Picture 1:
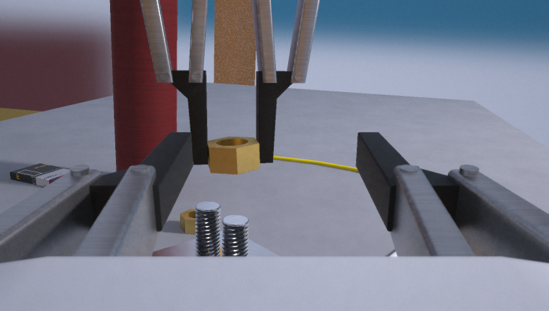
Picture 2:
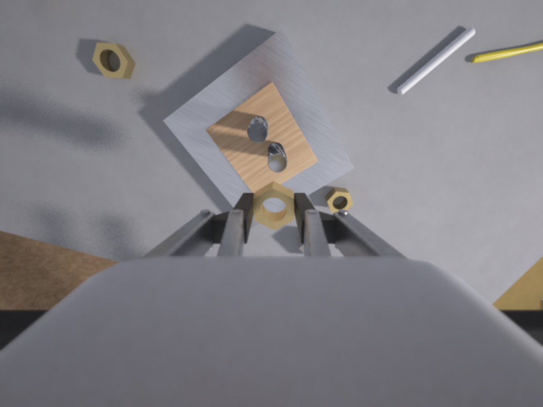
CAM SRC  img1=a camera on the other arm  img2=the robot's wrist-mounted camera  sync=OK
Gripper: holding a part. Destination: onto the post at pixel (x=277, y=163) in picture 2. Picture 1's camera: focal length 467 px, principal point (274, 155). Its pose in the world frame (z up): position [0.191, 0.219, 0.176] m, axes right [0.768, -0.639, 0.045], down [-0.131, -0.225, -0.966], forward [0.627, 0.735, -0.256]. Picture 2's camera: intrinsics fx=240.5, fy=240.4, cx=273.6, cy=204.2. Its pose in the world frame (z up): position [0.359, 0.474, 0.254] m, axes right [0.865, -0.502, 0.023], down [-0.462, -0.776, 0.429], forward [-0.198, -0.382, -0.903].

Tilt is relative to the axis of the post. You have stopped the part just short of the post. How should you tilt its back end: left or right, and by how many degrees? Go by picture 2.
Right, 4°
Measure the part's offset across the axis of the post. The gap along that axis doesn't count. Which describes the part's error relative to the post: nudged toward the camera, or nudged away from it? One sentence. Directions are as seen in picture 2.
It's nudged away from the camera.
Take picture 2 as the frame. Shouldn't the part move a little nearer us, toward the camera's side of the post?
Yes
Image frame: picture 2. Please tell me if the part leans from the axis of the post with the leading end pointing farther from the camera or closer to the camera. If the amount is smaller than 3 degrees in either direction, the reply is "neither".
neither
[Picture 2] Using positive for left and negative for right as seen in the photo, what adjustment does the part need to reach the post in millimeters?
-4.8 mm
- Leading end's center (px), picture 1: (233, 167)
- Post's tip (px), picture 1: (235, 219)
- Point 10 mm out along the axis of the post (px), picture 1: (236, 203)
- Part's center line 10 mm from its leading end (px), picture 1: (232, 148)
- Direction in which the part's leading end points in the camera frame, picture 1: [0.03, 0.97, 0.25]
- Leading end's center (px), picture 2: (274, 201)
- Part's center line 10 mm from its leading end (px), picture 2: (273, 207)
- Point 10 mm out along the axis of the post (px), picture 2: (278, 166)
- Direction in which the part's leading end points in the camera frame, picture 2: [0.05, -0.41, 0.91]
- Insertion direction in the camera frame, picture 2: [-0.02, -0.43, 0.90]
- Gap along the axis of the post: 36.7 mm
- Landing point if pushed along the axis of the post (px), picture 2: (273, 182)
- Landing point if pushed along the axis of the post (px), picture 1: (232, 231)
